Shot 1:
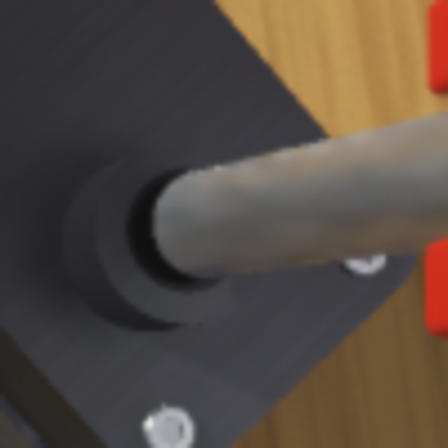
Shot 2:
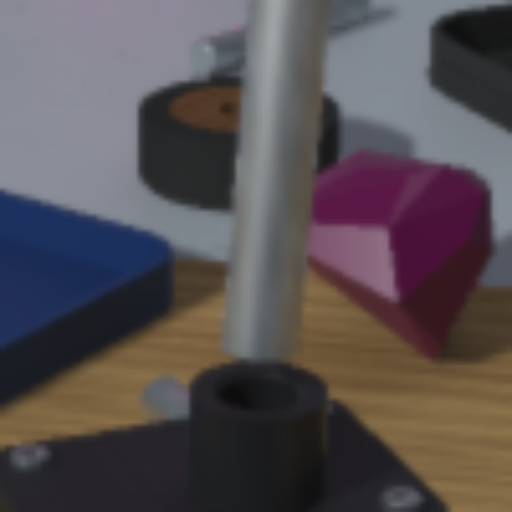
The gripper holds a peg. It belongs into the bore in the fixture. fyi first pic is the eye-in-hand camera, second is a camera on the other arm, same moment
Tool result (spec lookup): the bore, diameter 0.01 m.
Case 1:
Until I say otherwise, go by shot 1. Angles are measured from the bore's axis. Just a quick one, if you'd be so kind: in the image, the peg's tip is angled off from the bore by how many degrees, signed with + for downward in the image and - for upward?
-3°
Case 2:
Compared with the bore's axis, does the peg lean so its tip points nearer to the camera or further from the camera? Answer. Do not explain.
Nearer
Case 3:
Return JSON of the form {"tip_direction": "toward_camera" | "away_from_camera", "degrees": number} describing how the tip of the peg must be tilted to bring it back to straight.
{"tip_direction": "away_from_camera", "degrees": 5}
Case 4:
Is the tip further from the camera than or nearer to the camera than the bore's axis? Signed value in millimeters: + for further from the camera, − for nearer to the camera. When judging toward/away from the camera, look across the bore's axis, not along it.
-0.1
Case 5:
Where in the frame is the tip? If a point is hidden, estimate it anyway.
(201, 224)
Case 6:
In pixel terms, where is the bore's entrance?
(186, 230)
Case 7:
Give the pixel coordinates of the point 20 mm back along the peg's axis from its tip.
(293, 208)
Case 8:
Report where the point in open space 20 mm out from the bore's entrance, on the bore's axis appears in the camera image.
(252, 207)
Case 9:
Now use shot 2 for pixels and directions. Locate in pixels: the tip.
(259, 352)
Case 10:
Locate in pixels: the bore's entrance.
(258, 389)
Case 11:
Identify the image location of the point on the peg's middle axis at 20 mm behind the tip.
(273, 196)
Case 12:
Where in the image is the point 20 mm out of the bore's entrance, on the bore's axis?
(262, 241)
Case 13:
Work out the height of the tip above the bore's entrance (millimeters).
5.3 mm
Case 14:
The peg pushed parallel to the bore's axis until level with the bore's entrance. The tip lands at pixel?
(258, 390)
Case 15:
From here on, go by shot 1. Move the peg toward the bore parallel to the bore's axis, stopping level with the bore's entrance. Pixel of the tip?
(185, 230)
